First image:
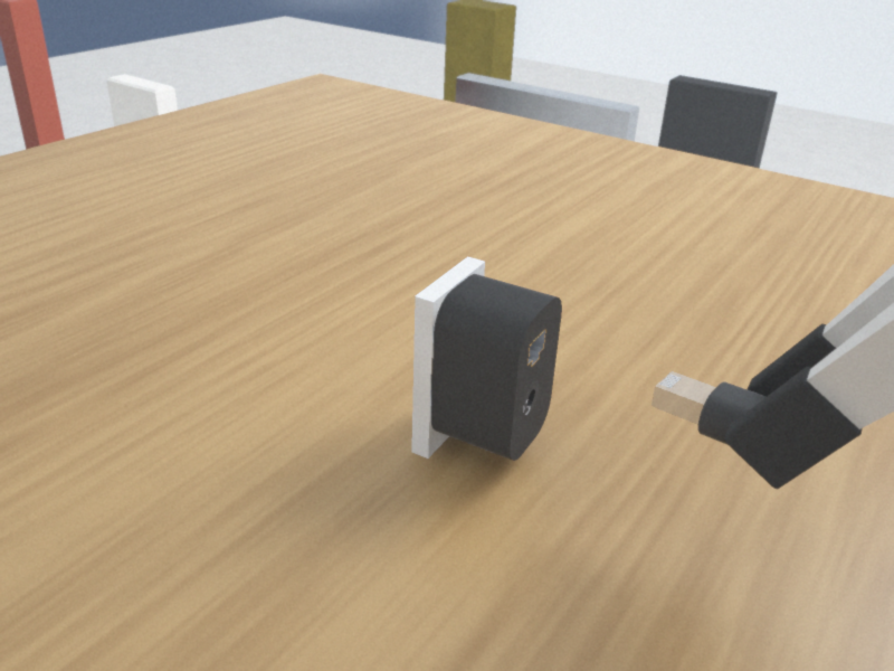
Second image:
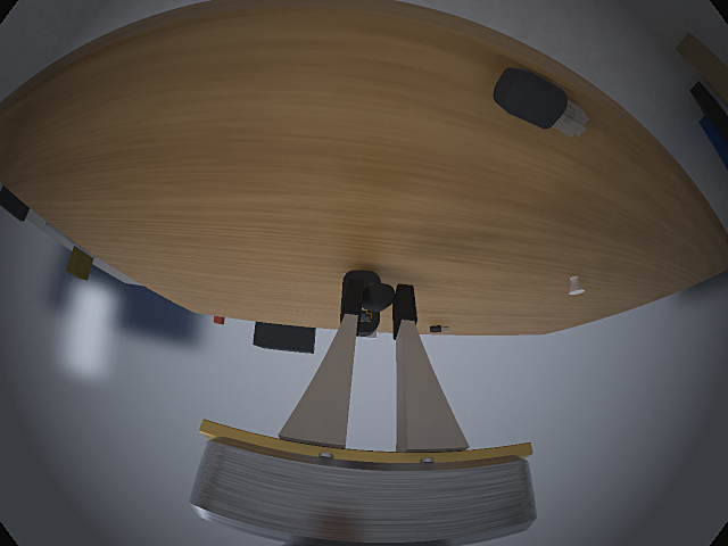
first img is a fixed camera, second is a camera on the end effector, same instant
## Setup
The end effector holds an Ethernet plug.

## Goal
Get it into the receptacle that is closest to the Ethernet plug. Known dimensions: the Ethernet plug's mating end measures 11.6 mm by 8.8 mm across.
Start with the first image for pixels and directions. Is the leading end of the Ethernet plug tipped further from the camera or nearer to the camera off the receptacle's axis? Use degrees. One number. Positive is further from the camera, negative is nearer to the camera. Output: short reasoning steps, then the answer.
If it were straight, the Ethernet plug would be seen about 81° from end-on
It's seen about 74° from end-on
Its rear end leans 81 - 74 = 7° nearer to the camera, so its leading end points further from the camera
Answer: 7
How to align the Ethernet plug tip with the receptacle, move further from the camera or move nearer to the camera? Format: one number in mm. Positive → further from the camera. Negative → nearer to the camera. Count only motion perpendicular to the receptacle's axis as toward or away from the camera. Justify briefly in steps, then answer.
Leading end at (661, 388), receptacle at (536, 346)
Gap along the axis ≈ 40.0 mm
Pushed straight in, it lands at (535, 348)
Its miss has a component of 0.4 px nearer to the camera
Scale that way ≈ 0.99 px/mm
Offset = 0.4 / 0.99 = 0.4 mm
Answer: 0.4
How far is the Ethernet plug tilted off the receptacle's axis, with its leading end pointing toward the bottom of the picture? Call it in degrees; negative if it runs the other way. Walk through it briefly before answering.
Leading end at (661, 388)
20 mm back along its center line: (728, 413)
If it were straight, that would be at (730, 409)
The difference has a component of 4.0 px toward the bottom of the picture
At about 3.58 px/mm, that's 4.0 / 3.58 = 1.1 mm
Its rear end leans asin(1.1 / 20) = 3° that way, so its leading end points toward the top of the picture
Answer: -3
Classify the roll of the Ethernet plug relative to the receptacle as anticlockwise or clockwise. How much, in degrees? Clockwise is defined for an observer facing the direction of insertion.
Clockwise, 3 deg
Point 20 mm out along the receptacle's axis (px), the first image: (597, 365)
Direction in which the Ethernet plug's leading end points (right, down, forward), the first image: [-0.79, -0.32, 0.52]
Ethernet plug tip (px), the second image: (368, 305)
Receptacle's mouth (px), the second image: (363, 316)
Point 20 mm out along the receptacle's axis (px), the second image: (365, 312)
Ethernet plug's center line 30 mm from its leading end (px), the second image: (378, 295)
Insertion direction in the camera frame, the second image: [-0.06, 0.34, 0.94]
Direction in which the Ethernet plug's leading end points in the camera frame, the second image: [-0.20, 0.31, 0.93]
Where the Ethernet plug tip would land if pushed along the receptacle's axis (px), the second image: (364, 316)
